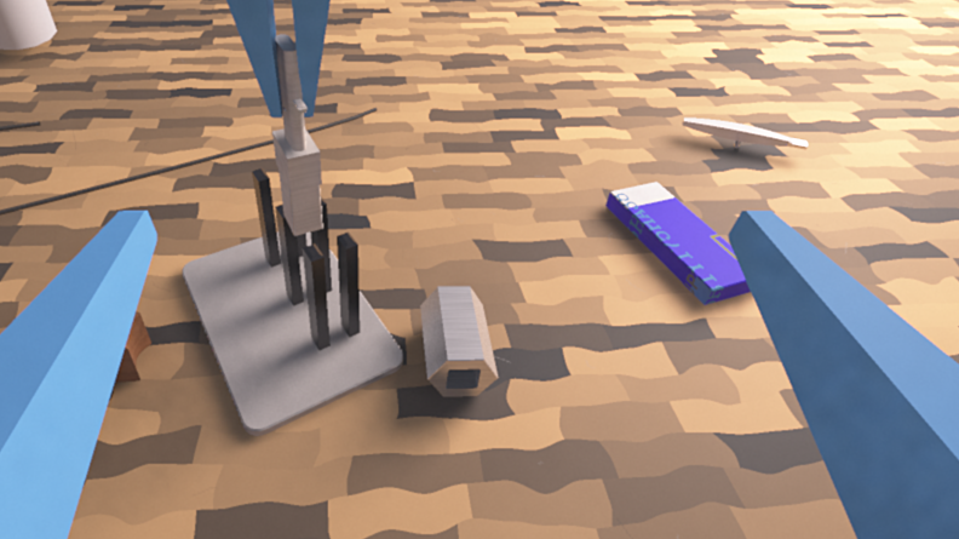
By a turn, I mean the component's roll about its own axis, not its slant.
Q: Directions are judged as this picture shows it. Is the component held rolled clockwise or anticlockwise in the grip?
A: anticlockwise
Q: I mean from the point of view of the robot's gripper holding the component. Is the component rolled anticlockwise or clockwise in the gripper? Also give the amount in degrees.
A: 20 degrees anticlockwise
